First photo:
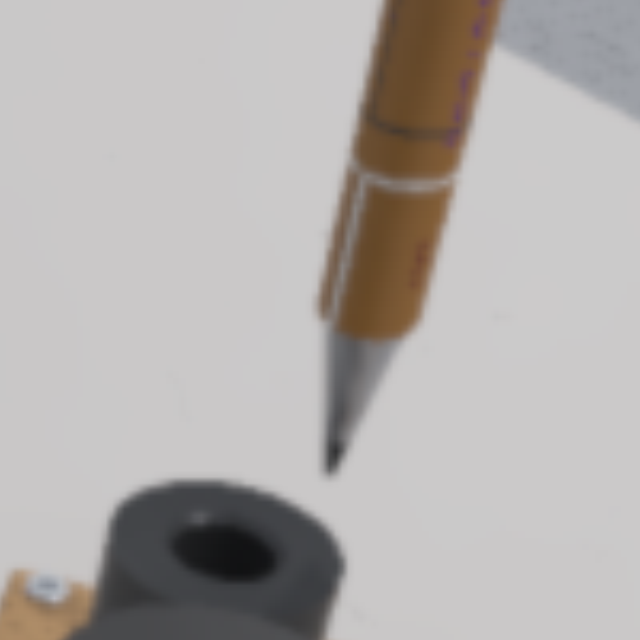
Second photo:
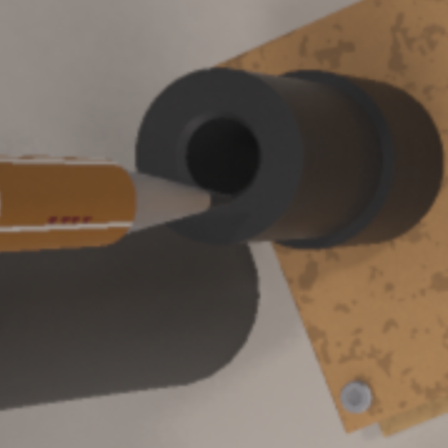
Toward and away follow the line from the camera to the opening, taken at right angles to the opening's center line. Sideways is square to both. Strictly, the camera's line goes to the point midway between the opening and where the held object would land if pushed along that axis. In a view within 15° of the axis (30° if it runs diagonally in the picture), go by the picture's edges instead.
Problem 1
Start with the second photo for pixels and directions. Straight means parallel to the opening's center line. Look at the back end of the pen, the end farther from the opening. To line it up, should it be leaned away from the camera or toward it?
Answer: Toward it

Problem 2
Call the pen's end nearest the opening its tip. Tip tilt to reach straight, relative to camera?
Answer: 5° away from the camera.

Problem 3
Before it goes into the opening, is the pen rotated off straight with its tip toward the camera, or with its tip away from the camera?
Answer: It's rotated with its tip toward the camera.

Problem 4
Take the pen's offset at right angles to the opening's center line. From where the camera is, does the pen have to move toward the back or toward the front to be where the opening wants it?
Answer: back

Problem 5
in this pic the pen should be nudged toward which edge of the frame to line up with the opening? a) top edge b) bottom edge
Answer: a
